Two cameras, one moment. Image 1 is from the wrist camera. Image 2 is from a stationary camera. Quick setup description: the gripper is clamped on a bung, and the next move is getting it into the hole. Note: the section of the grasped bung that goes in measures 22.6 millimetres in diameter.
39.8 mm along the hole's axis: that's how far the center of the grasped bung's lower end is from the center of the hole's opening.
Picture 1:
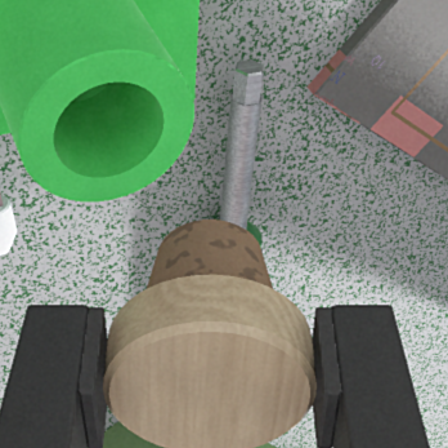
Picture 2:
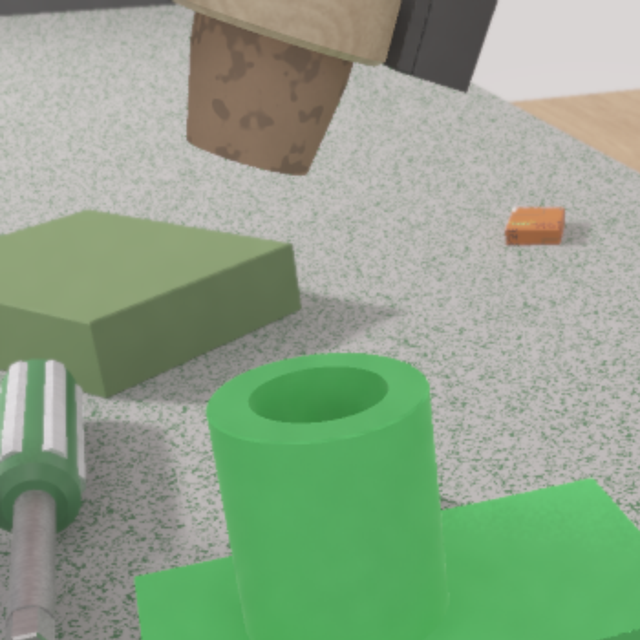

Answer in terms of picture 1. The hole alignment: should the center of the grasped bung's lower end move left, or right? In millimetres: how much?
5.2 mm left

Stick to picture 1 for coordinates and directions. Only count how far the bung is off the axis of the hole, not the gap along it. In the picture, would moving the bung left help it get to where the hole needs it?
Yes

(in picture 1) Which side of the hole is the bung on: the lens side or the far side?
the far side

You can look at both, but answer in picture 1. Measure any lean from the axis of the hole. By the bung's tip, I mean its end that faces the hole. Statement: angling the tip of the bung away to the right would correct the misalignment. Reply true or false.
false

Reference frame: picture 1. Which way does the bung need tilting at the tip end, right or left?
Left

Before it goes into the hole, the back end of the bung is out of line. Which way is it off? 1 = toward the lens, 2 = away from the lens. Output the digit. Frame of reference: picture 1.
1

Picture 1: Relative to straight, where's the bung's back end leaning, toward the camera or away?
It's leaning toward the camera.
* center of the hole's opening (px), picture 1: [109, 131]
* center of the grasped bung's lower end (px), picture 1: [209, 258]
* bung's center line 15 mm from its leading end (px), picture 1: [209, 325]
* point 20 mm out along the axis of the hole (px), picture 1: [141, 193]
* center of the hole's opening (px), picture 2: [319, 393]
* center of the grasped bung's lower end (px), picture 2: [247, 156]
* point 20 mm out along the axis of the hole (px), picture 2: [303, 277]
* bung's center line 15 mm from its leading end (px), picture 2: [271, 55]
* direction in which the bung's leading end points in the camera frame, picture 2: [-0.31, 0.91, 0.28]
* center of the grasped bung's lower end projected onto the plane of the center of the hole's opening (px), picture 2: [284, 399]
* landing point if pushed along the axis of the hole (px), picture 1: [136, 126]

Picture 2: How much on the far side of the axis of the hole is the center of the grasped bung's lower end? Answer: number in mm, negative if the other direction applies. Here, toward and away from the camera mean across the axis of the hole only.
-0.8
